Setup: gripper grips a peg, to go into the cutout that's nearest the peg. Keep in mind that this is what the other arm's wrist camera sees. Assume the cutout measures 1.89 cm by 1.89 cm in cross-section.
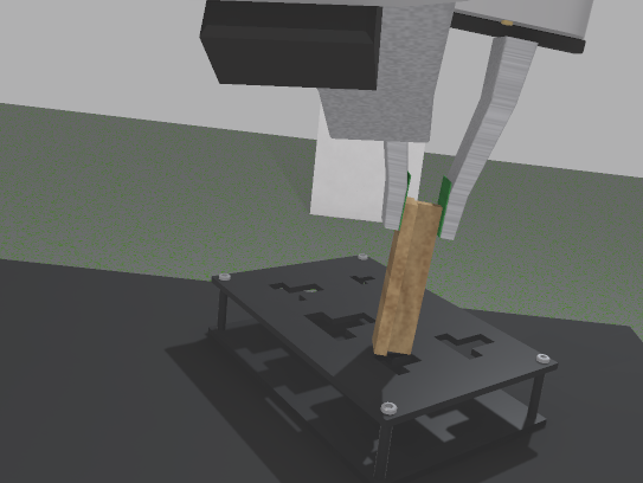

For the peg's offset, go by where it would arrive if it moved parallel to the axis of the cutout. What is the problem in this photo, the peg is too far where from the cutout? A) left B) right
A
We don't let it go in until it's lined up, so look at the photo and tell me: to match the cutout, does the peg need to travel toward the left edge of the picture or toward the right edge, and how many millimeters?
Toward the right edge, 5.5 mm
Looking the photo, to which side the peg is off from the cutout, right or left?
Left
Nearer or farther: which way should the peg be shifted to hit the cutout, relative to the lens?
Nearer
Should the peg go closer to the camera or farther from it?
Closer
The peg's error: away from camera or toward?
Away from the camera.
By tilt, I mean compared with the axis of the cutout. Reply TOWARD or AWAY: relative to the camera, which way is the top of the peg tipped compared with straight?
AWAY
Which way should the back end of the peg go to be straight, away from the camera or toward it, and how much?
Toward the camera, 5 degrees.
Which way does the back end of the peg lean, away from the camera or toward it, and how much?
Away from the camera, 5 degrees.
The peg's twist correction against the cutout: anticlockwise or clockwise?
The twist correction is anticlockwise.
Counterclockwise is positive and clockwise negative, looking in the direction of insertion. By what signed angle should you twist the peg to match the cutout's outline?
+35°
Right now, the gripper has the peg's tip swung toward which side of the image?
Left
